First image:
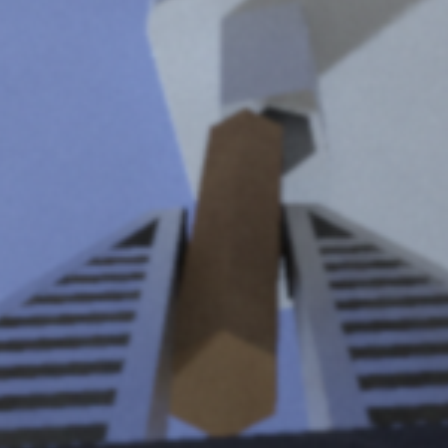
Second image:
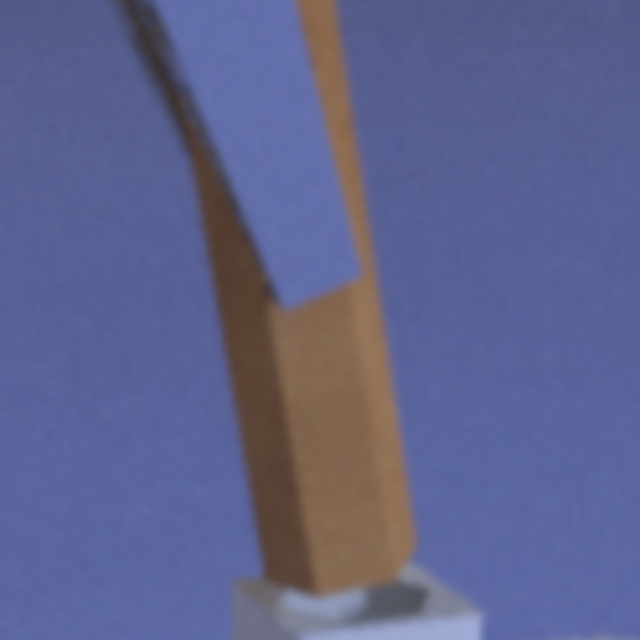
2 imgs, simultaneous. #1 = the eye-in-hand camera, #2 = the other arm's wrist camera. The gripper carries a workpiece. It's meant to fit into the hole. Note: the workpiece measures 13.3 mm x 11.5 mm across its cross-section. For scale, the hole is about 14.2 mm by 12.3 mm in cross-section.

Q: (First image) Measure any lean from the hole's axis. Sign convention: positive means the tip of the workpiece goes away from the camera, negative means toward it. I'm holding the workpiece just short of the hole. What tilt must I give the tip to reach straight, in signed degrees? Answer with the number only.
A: -12
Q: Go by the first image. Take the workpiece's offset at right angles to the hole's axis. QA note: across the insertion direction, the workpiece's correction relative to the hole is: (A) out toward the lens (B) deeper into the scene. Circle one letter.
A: B
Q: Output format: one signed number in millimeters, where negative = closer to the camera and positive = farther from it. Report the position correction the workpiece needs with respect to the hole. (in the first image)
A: 2.7
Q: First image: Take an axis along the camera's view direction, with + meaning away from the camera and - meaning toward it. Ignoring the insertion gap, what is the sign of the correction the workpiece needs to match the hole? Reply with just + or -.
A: +
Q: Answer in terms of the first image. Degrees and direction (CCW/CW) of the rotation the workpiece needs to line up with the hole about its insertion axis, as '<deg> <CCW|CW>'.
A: 11 CCW
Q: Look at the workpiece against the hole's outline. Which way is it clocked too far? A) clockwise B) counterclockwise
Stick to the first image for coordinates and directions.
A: A
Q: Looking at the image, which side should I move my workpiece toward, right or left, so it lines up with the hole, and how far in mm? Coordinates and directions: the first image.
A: Right, 4.8 mm
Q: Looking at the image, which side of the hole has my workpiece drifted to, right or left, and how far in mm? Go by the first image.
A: Left, 4.8 mm
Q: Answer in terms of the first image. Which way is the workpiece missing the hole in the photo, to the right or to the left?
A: It's missing it to the left.
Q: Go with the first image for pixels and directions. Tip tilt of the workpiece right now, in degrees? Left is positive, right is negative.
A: -3°
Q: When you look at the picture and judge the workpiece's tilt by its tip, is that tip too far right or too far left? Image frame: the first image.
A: The tip is too far right.
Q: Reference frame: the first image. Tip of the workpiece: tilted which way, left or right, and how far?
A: 3° to the right
